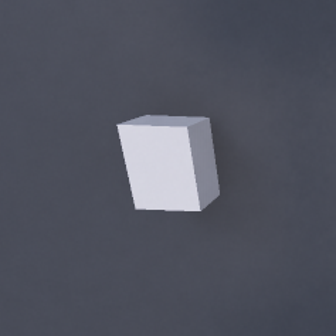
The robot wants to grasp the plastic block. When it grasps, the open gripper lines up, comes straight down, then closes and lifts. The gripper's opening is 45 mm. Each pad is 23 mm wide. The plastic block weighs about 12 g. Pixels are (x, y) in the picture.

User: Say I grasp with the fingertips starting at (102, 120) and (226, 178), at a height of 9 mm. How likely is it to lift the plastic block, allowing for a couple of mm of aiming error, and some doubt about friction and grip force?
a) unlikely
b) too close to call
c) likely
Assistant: c
